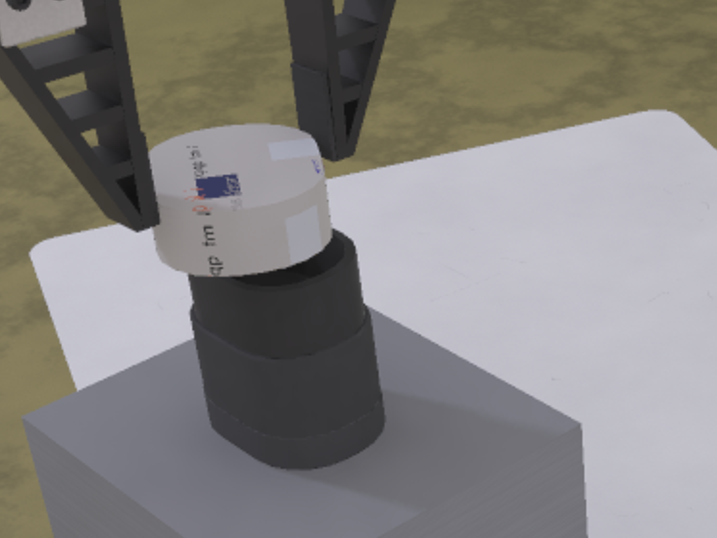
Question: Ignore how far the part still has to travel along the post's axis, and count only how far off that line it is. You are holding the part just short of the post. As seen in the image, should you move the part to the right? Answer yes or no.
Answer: Yes

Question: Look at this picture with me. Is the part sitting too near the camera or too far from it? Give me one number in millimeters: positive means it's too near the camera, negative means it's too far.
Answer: +14 mm

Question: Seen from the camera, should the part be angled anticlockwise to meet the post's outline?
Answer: Yes

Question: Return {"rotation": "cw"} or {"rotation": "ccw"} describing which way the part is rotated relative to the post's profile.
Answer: {"rotation": "cw"}

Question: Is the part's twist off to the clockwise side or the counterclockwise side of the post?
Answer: clockwise

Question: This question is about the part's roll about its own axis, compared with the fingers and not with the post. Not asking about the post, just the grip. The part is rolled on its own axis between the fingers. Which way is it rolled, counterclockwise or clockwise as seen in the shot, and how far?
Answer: Clockwise, 30°

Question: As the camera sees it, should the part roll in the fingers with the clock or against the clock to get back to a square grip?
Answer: against the clock

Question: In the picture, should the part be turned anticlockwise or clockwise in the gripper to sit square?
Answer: anticlockwise

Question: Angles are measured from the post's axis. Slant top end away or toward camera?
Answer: toward

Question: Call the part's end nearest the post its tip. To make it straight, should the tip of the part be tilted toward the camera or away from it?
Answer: The tip should be tilted 4° away from the camera.
